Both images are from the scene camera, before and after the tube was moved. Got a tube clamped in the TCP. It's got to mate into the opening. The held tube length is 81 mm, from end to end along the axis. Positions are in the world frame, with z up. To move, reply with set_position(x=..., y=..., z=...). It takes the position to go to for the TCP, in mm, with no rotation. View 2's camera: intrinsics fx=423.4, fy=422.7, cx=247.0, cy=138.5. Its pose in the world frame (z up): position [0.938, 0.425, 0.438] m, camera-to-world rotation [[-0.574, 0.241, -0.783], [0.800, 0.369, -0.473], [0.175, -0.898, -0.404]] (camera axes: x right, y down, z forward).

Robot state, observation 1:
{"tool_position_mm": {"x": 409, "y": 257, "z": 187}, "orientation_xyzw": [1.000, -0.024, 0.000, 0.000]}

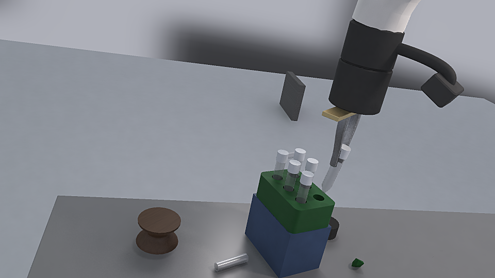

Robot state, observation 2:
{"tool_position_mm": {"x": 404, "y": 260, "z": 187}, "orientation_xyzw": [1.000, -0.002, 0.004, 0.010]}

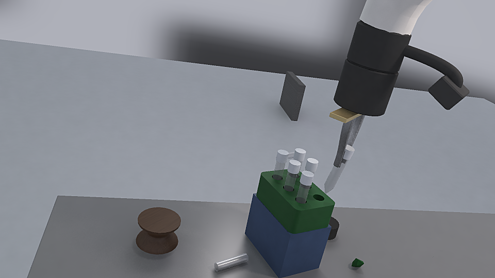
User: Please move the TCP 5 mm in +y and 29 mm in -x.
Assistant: set_position(x=375, y=265, z=187)
